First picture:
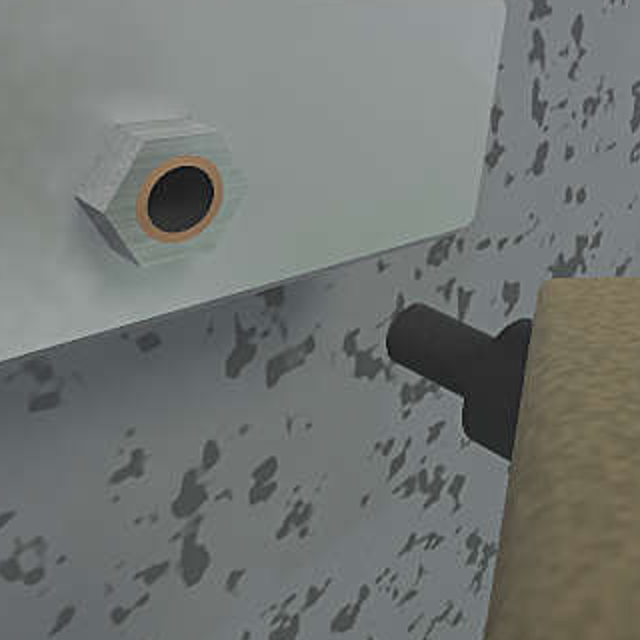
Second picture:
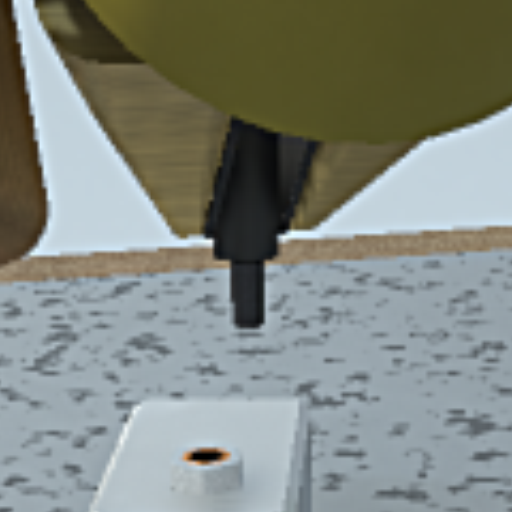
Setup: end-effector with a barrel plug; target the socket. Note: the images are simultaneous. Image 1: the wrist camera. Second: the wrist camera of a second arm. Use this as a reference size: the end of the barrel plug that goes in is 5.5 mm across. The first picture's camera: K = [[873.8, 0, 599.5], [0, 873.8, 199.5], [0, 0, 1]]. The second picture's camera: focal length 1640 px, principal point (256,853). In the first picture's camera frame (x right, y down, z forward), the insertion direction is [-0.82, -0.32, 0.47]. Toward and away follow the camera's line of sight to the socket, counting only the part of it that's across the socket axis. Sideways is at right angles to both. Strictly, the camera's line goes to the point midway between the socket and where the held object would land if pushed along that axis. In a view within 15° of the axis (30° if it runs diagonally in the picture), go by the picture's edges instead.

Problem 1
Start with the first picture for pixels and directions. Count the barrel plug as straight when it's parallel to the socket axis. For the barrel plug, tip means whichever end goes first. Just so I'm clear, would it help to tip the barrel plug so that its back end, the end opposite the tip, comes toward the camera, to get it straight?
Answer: Yes
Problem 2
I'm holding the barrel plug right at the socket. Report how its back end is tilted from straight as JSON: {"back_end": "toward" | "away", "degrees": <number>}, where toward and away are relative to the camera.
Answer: {"back_end": "away", "degrees": 3}
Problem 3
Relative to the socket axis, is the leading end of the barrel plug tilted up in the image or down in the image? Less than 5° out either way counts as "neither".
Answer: neither
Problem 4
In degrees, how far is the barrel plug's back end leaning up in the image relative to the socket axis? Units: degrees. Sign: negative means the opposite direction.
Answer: 2
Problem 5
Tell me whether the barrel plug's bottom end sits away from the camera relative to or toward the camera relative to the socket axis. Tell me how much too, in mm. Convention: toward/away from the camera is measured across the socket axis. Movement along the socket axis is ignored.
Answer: away, 11.2 mm
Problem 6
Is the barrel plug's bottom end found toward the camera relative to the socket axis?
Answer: no
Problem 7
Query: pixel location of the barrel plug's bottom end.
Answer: (401,328)
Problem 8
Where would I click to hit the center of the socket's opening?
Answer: (181,199)
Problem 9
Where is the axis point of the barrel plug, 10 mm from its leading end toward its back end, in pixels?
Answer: (494,374)
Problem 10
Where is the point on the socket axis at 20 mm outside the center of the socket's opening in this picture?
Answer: (339,284)
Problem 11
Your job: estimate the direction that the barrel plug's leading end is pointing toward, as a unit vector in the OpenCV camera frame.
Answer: [-0.85, -0.31, 0.42]
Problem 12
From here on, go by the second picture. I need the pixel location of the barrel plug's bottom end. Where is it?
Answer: (248,326)
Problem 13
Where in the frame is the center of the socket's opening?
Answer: (206,456)
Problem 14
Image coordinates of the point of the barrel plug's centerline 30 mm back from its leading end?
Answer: (243,127)
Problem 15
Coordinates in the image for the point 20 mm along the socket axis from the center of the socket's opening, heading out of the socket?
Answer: (200,334)
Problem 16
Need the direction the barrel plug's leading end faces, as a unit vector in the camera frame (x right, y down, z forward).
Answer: [0.02, 0.88, 0.48]
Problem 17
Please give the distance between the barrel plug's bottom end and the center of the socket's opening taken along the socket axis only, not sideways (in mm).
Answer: 18.8 mm
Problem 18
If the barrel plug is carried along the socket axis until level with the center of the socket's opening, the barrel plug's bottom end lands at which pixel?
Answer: (252,439)
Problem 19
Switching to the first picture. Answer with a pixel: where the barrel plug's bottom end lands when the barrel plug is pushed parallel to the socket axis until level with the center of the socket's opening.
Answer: (262,252)
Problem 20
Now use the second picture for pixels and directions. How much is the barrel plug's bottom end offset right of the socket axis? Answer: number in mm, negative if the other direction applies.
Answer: 7.9
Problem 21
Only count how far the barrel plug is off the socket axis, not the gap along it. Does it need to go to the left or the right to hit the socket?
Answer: left
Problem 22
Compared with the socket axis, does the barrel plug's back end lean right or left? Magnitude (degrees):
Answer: right, 1°
